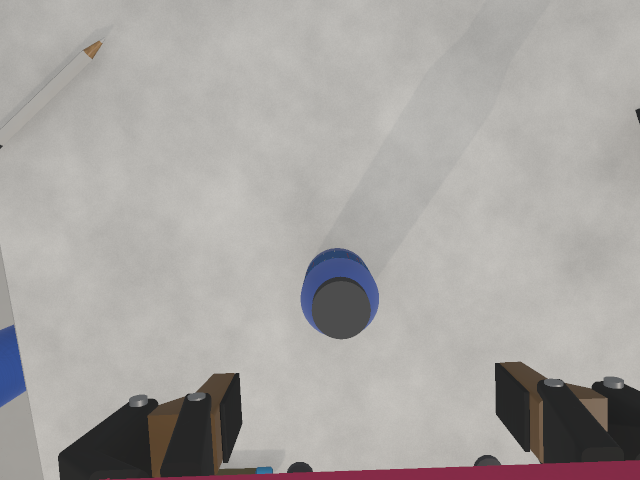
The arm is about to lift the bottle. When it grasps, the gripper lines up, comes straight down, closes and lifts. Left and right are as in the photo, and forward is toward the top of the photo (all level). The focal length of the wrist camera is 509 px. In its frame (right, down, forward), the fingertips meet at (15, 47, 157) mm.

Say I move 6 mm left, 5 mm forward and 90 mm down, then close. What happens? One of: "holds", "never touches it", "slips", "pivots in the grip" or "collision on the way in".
holds

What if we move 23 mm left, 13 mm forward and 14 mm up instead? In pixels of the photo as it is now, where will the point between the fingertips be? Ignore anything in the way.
(290, 367)

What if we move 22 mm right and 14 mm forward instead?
(441, 349)

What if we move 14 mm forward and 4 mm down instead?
(368, 343)

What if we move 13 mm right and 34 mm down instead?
(395, 358)
